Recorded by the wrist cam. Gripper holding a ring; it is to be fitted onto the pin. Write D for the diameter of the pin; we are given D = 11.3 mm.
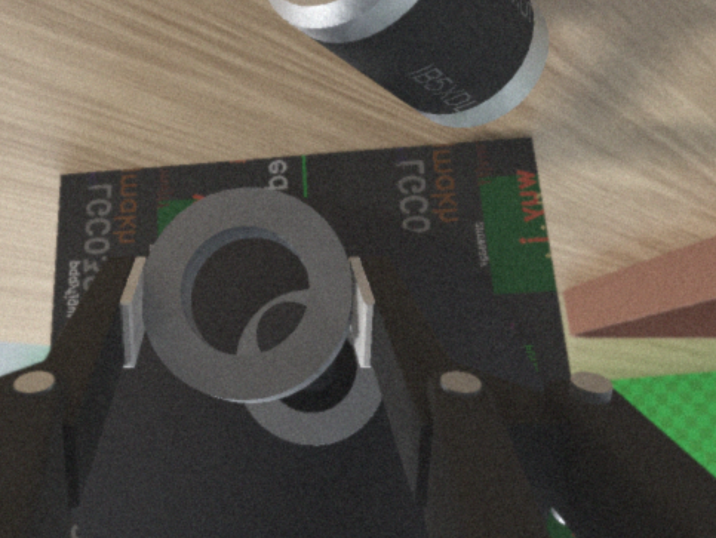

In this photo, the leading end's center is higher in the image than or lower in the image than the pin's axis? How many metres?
higher, 0.0064 m

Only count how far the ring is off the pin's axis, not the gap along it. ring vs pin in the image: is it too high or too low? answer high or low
high
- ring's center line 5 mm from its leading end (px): (246, 292)
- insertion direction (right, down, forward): [0.15, 0.32, 0.93]
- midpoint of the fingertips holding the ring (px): (247, 286)
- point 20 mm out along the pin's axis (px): (275, 314)
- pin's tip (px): (288, 334)
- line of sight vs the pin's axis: 10°
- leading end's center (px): (251, 297)
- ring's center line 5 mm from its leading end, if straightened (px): (246, 292)
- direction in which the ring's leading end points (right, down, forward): [0.17, 0.32, 0.93]
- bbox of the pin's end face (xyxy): [256, 301, 321, 367]
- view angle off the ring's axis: 14°

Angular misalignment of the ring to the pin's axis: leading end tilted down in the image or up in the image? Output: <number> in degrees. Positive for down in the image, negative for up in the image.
0
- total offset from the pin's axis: 0.0091 m
